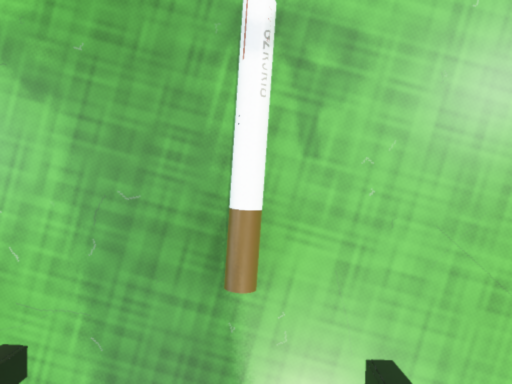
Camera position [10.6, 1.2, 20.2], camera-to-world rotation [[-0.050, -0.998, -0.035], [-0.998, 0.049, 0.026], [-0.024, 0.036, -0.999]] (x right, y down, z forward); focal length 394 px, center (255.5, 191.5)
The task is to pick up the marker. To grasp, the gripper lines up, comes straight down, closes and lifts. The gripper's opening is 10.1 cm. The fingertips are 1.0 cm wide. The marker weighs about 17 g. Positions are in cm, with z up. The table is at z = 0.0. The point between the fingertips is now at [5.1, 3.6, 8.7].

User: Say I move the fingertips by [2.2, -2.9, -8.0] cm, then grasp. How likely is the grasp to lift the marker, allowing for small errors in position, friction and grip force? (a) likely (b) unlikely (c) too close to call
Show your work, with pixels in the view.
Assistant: Open fingertips: [178, 242] and [381, 249]
Their height above the table: 0.7 cm
Way in: clear.
The fingers overlap it by 0.9 cm from their tips.
Width at the pads: 1.6 cm
Once gripped, the pads press on it about 5° from head-on.
Weight: about 17 g
Center of mass: [249, 148], 4.8 cm horizontally from the middle of where it's gripped
The pads can hold that.
Answer: a

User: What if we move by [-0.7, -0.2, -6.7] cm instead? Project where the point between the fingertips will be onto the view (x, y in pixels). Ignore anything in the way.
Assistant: [224, 313]
